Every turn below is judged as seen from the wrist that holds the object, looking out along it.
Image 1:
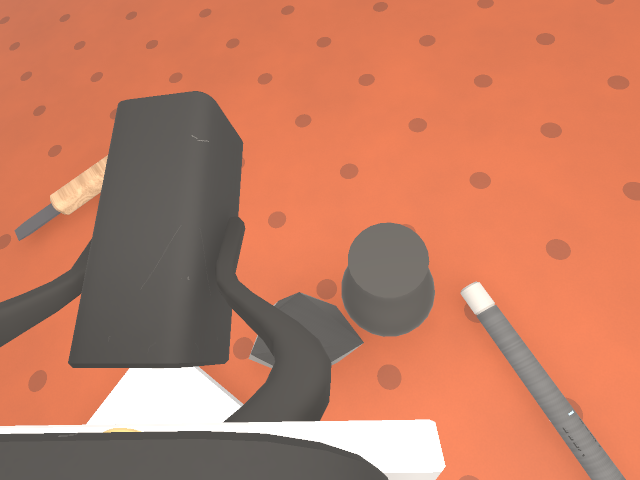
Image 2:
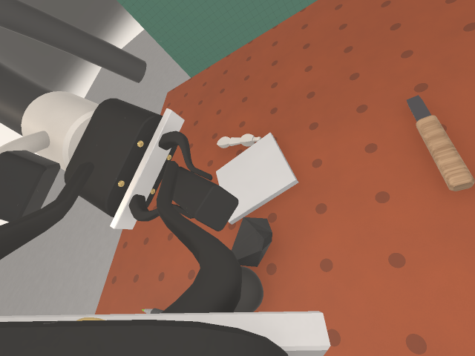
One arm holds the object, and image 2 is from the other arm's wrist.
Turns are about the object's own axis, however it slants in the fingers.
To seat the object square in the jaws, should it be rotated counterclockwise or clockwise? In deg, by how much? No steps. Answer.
9° clockwise
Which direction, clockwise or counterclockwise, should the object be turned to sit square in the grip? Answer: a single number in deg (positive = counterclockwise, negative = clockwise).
-9
